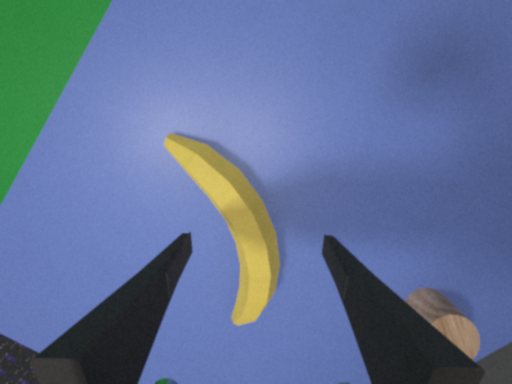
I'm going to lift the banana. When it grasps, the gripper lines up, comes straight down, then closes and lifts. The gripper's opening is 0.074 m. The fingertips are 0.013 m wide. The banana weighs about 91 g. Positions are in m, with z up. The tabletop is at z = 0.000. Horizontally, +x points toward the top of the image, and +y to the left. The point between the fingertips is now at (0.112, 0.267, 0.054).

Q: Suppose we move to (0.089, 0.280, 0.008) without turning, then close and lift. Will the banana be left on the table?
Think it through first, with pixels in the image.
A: Open fingertips: (195, 235) and (288, 237)
Their height above the table: 0.008 m
Way in: clear.
The fingers overlap it by 0.020 m from their tips.
Width at the pads: 0.034 m
Once gripped, the pads press on it about 5° from head-on.
Weight: about 91 g
Center of mass: (243, 240), 0.010 m horizontally from the middle of where it's gripped
The pads can hold that.
Answer: No
